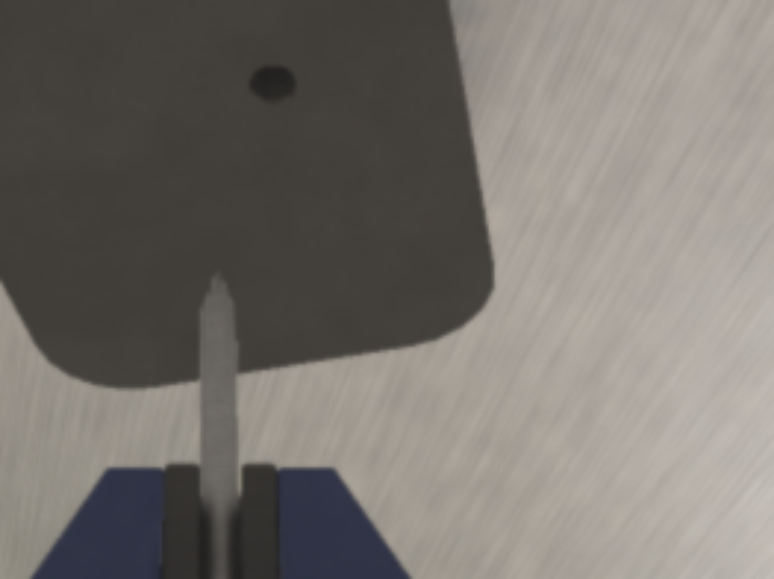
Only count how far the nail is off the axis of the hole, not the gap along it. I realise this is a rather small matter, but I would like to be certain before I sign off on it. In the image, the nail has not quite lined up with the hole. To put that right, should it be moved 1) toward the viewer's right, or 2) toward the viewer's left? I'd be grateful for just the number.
1

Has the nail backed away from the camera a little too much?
No

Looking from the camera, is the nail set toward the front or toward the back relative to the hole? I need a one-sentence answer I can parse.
It is set toward the front.

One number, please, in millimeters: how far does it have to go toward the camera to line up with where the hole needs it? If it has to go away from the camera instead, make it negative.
-1.7 mm
